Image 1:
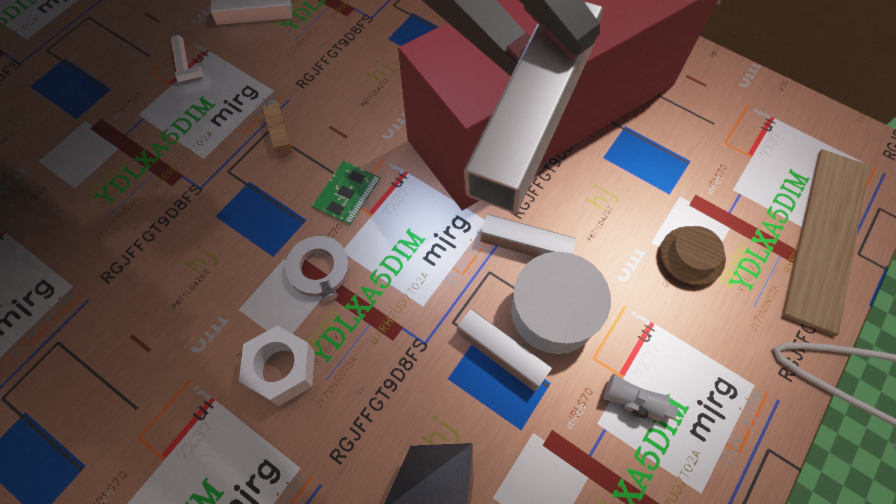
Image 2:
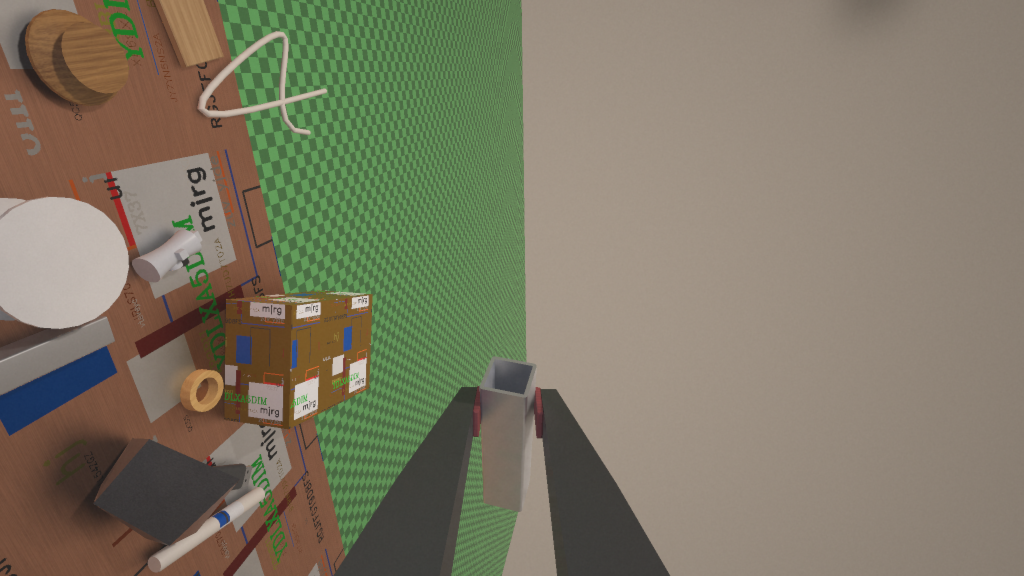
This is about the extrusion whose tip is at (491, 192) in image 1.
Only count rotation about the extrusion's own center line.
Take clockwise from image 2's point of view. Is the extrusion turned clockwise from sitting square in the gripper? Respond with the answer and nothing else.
Yes
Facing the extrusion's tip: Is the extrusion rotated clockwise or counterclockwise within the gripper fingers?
Counterclockwise
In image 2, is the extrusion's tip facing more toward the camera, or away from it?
Away
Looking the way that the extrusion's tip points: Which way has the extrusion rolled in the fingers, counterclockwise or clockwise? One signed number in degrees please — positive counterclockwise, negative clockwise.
-14
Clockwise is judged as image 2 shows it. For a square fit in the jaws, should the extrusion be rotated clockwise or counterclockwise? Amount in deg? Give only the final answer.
Counterclockwise, 14°
